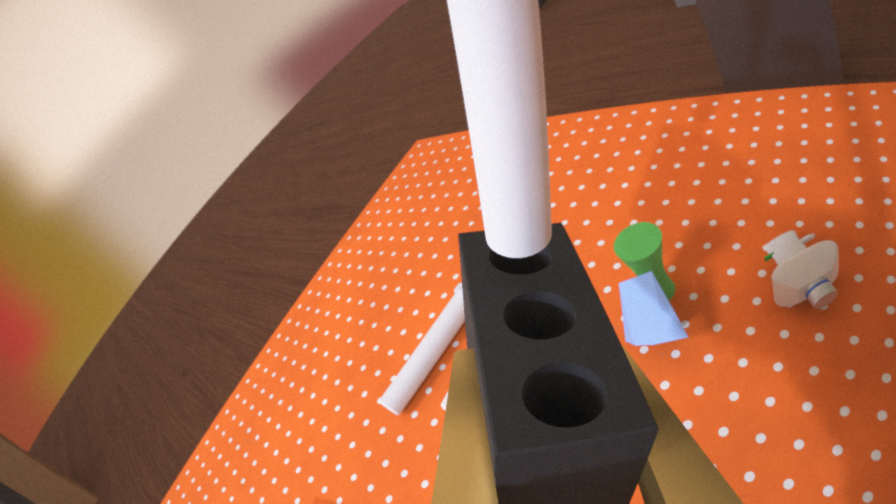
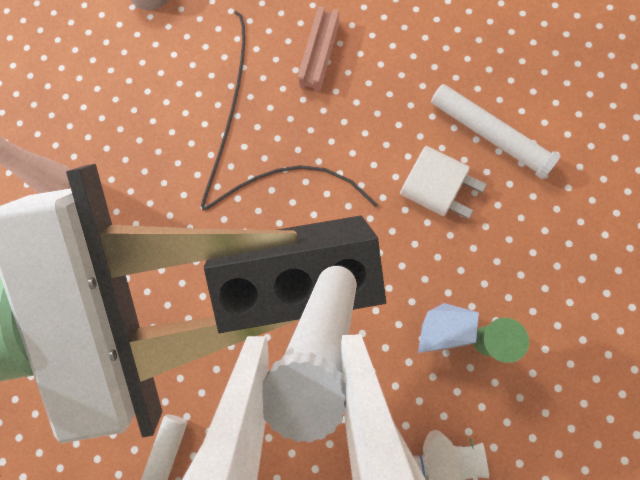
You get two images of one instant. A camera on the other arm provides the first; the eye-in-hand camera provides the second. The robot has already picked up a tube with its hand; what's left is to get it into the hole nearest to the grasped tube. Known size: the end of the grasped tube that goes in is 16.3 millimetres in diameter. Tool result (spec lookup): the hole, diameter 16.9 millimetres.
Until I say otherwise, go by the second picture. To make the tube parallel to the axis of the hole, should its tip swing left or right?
Left

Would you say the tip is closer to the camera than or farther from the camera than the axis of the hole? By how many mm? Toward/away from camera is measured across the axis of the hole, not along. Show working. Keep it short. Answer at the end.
The second picture: tip at (337, 284), hole at (348, 277)
The first picture: tip at (518, 236), hole at (520, 255)
Let g be the gap along the axis, d the offset away from the second picture's camera, and s the offset to the right in the second picture
s ≈ -5.5 mm
In the second picture it looks 0.9 mm out along the axis: 0.35 g + 0.94 d + 0.03 s = 0.9
In the first picture it looks 4.7 mm out along the axis: 0.82 g + 0.21 d + 0.53 s = 4.7
Solving: g = 9.9 mm, d = -2.6 mm
=> 2.6 mm closer

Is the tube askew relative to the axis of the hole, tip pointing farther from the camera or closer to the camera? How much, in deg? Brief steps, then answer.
Tip at (337, 284)
50 mm back along its center line: (324, 327)
If it were straight, that would be at (354, 336)
The difference has a component of 18.2 px closer to the camera
At about 2.83 px/mm, that's 18.2 / 2.83 = 6.4 mm
Its rear end leans asin(6.4 / 50) = 7° that way, so its tip points farther from the camera
=> 7 degrees farther
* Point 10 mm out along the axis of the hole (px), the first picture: (520, 223)
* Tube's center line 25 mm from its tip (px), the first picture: (510, 153)
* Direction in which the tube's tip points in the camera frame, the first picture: [0.16, 0.70, 0.69]
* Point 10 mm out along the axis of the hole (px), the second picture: (351, 285)
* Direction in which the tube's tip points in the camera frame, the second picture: [0.11, -0.19, 0.98]
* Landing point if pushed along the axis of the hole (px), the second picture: (334, 276)
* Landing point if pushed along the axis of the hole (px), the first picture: (519, 269)
